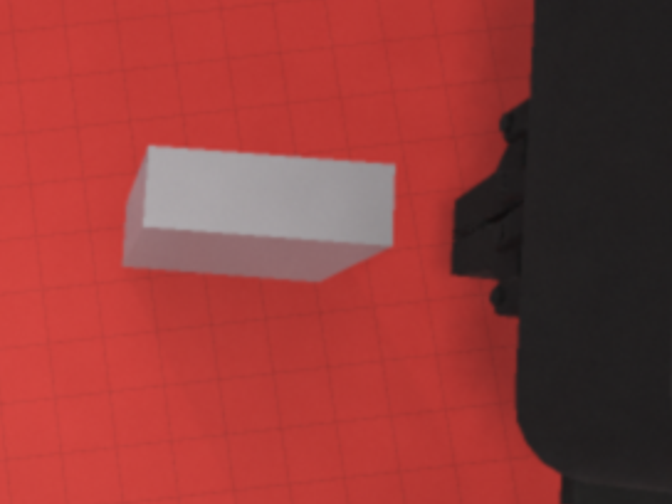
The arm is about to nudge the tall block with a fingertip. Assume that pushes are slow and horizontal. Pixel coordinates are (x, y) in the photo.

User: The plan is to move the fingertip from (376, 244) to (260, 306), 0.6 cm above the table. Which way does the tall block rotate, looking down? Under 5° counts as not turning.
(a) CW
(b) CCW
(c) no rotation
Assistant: a

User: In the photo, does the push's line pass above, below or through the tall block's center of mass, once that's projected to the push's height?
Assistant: Below it

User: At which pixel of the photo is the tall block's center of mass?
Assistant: (243, 221)

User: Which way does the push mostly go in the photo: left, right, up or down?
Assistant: left
